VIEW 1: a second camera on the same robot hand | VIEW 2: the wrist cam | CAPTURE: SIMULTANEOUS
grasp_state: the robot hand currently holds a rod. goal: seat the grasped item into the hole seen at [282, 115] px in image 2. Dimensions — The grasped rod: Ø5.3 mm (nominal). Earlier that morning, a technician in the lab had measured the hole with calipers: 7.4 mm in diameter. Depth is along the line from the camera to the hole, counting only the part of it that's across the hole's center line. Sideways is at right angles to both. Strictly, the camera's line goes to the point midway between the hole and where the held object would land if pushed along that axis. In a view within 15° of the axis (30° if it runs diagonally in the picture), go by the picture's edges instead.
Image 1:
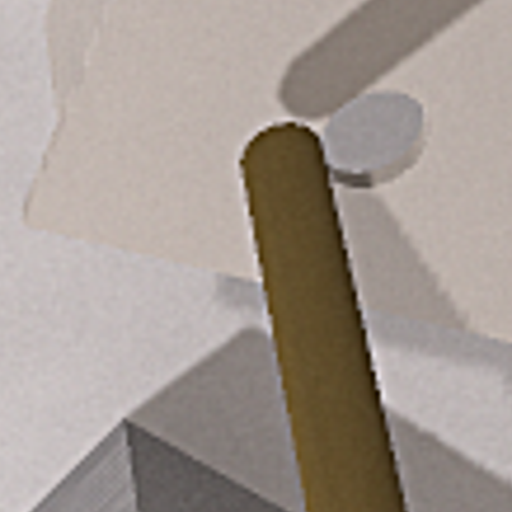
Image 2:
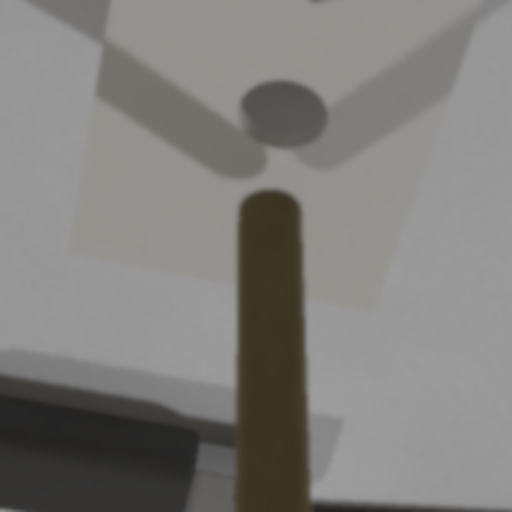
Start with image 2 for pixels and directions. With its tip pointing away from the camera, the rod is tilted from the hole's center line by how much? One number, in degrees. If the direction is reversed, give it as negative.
1
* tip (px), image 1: (281, 157)

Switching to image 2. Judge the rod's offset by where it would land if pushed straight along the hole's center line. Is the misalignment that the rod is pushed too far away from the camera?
Yes

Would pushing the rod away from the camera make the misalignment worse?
Yes
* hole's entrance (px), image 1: (373, 140)
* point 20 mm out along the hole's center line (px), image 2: (262, 293)
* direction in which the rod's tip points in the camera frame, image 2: [-0.03, -0.66, 0.75]
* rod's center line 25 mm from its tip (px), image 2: (272, 452)
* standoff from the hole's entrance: 4 mm
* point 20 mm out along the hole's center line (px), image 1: (431, 316)
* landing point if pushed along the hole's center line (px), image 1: (272, 124)
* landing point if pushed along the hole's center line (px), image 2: (273, 179)
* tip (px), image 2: (269, 212)

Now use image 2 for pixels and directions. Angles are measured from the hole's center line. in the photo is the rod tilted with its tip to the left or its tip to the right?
left

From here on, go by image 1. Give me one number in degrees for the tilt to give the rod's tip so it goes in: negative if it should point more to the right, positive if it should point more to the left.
+2°

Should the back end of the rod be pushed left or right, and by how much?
Right, 2°
